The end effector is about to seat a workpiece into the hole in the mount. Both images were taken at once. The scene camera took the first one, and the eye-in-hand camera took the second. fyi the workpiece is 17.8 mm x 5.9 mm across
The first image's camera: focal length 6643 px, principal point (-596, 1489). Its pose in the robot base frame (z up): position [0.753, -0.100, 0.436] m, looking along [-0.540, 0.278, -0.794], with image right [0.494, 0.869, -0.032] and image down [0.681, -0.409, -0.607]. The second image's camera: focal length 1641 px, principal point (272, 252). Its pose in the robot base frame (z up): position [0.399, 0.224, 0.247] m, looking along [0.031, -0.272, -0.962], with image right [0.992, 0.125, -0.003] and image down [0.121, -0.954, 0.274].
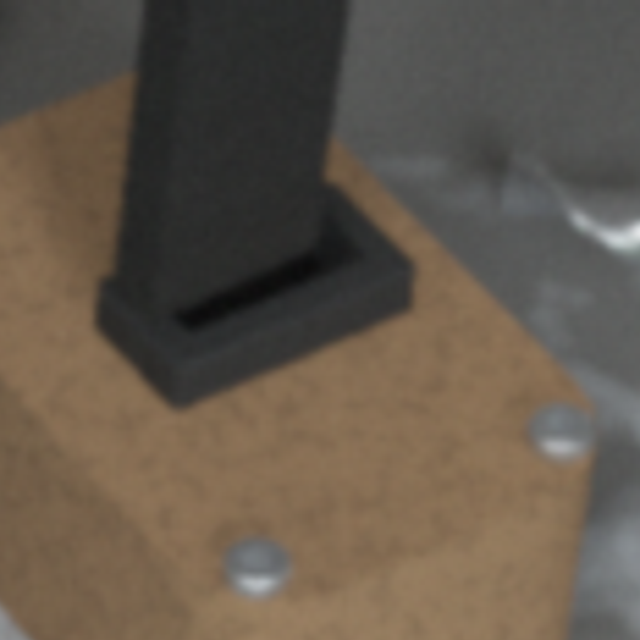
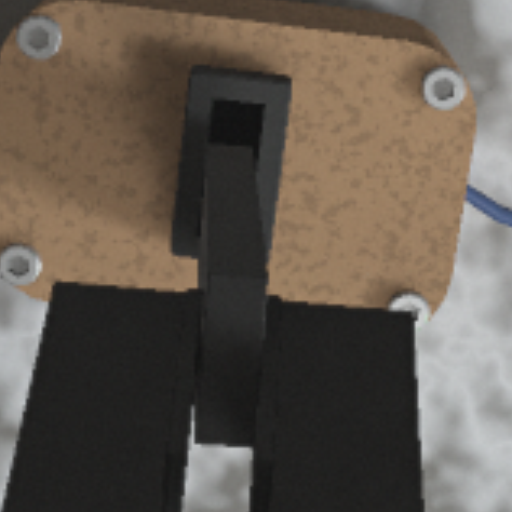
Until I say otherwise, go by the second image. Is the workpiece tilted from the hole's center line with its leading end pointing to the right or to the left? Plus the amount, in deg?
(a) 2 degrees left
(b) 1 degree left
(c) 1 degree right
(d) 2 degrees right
a
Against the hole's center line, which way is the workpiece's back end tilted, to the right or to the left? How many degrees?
Right, 2 degrees
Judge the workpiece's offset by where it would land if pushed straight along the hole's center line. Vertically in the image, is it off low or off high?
Low
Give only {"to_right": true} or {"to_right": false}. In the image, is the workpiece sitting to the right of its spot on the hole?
{"to_right": false}
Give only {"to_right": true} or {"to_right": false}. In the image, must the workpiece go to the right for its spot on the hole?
{"to_right": true}
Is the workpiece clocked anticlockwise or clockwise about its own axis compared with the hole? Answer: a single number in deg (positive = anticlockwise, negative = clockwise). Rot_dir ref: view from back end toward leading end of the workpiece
2
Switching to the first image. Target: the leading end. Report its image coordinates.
(213, 267)
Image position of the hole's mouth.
(256, 271)
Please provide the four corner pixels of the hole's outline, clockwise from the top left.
(143, 286), (323, 209), (369, 256), (189, 334)
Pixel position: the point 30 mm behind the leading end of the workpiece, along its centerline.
(247, 7)
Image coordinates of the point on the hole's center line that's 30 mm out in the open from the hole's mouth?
(281, 6)
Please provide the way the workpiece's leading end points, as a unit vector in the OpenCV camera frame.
[0.00, 0.58, 0.81]
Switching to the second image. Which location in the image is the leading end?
(224, 210)
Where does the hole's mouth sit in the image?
(229, 171)
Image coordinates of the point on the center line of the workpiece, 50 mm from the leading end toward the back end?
(229, 328)
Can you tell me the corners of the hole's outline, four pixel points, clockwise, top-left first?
(211, 97), (265, 104), (247, 242), (195, 236)
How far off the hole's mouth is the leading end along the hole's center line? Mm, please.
2.7 mm
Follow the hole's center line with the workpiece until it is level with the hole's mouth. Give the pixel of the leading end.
(225, 205)
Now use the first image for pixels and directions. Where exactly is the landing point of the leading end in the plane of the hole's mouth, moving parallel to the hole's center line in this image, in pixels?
(211, 290)
